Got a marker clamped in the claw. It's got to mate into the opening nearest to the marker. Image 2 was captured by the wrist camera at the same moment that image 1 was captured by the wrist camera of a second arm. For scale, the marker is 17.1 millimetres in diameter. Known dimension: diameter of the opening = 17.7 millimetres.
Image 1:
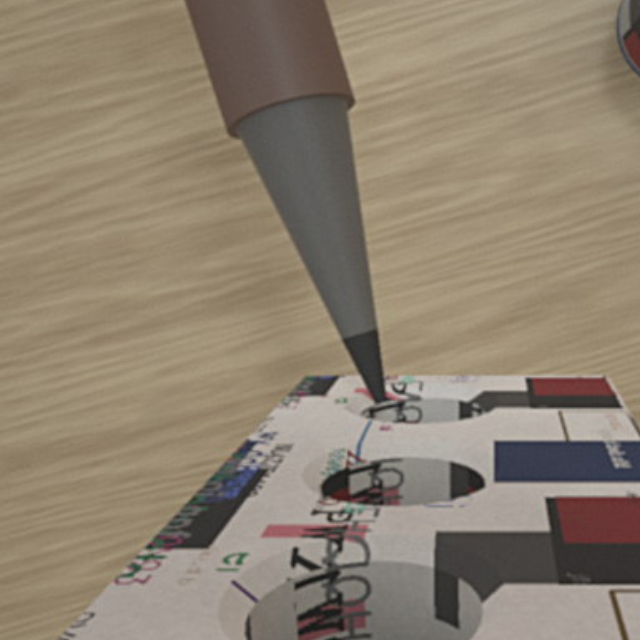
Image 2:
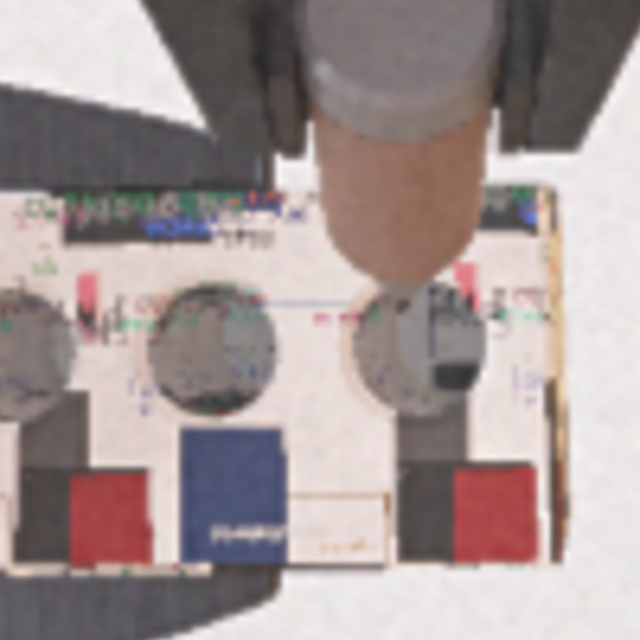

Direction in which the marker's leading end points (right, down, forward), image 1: [0.28, 0.95, 0.12]
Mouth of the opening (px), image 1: x=423, y=402
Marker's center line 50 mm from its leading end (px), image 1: x=265, y=32
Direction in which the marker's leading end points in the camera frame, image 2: [-0.02, 0.39, 0.92]
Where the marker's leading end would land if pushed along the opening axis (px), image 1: x=381, y=405
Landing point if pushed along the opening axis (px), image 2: x=402, y=303
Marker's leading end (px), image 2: x=401, y=303
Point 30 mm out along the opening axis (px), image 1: x=418, y=177
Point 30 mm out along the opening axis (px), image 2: x=384, y=359
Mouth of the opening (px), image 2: x=417, y=346
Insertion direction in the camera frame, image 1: [0.00, 0.96, 0.26]
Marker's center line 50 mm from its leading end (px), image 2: x=401, y=173

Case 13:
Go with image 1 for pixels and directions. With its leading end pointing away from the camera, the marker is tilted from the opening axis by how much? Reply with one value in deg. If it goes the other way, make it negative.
-10

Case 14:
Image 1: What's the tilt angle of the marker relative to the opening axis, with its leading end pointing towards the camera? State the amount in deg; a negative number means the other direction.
10
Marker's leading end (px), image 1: x=381, y=402

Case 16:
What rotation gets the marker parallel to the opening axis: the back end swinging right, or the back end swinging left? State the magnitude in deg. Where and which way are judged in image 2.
Left, 7°

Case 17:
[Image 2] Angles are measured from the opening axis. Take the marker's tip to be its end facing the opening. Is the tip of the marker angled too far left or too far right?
Too far left

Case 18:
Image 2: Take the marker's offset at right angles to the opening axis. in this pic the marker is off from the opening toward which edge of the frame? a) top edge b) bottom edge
a
